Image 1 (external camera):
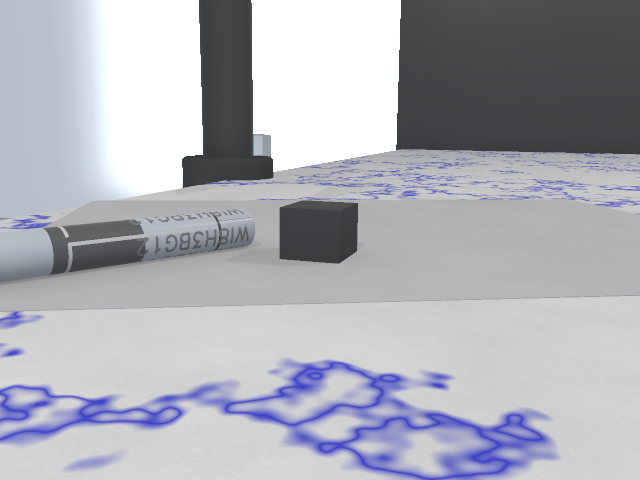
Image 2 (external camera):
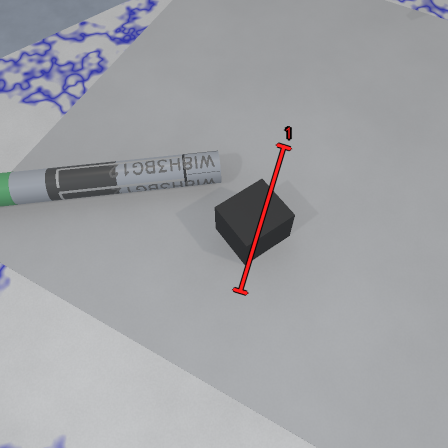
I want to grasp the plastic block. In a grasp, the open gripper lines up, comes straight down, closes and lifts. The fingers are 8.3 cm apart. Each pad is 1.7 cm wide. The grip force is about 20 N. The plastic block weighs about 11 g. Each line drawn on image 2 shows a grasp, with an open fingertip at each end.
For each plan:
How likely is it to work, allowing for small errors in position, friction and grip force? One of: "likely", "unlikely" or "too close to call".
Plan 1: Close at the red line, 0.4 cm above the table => likely
